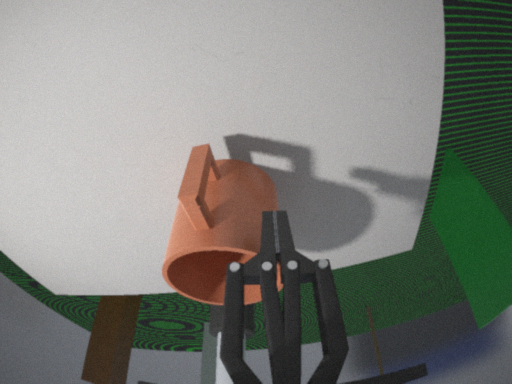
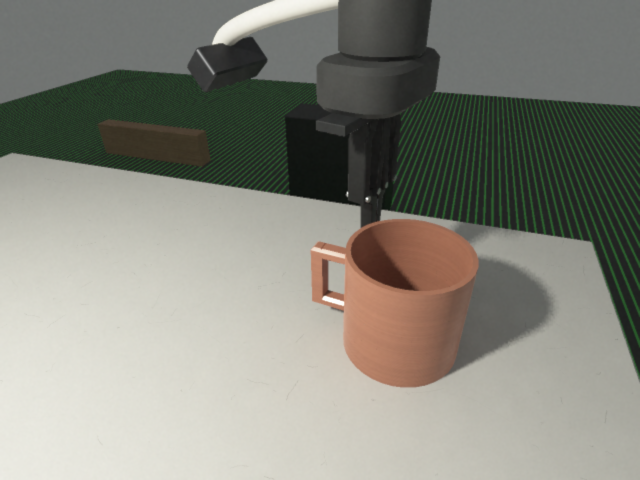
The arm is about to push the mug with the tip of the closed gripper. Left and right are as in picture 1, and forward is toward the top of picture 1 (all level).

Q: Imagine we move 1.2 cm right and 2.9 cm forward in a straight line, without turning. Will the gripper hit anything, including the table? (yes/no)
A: no
